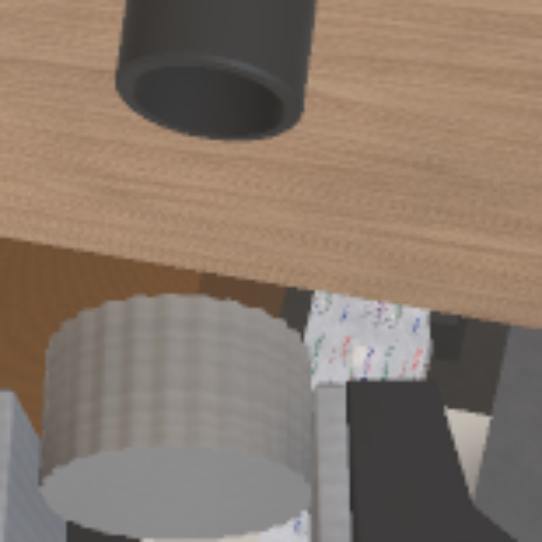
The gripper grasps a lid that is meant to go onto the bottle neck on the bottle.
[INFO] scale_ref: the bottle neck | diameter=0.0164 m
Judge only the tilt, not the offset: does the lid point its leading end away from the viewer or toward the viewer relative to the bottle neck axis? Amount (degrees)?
17° away

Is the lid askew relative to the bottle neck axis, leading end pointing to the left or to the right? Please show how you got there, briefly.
Leading end at (179, 362)
10 mm back along its center line: (178, 471)
If it were straight, that would be at (164, 478)
The difference has a component of 12.3 px to the right
At about 12.04 px/mm, that's 12.3 / 12.04 = 1.0 mm
Its back end leans asin(1.0 / 10) = 6° that way, so its leading end points to the left
Answer: Left

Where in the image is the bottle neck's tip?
(208, 103)

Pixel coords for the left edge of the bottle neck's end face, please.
(114, 87)

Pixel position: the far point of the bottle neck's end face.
(204, 139)

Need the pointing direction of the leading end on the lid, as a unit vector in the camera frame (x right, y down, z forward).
[-0.01, -0.95, 0.33]

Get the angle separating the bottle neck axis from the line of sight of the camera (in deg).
67

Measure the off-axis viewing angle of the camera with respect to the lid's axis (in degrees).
63

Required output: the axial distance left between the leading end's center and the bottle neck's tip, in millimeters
22.7

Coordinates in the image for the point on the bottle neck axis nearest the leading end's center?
(175, 362)

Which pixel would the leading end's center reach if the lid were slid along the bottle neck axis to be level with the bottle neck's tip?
(213, 103)
